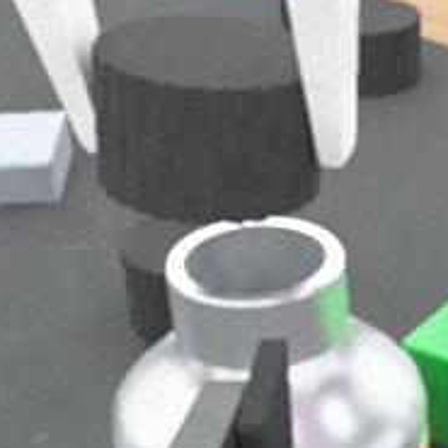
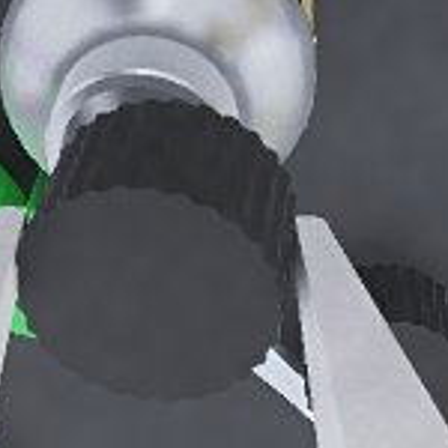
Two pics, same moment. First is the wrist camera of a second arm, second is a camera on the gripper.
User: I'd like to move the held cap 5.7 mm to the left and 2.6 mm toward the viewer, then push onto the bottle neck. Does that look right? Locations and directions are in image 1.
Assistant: Not yet. That move goes the wrong way. Tilt the held cap's tail end 7° to the left and 2° toward the viewer, pivoting on its leading end. Move the held cap 5.7 mm to the right and 2.6 mm toward the viewer. Then slide it straight on.
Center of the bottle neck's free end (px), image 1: (255, 258)
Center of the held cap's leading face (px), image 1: (210, 179)
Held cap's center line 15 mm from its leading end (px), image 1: (211, 86)
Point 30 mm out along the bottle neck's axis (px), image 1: (236, 79)
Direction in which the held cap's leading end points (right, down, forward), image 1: [-0.10, 0.83, 0.54]
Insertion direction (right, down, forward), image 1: [0.00, 0.80, 0.59]
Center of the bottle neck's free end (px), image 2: (138, 157)
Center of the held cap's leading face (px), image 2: (173, 205)
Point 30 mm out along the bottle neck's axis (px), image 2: (114, 271)
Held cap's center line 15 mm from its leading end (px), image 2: (154, 272)
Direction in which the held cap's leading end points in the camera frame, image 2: [0.15, -0.52, 0.84]
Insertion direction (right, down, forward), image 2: [0.05, -0.46, 0.89]
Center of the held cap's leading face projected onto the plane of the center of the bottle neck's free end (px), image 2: (180, 159)
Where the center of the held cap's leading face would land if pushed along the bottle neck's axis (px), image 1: (219, 253)
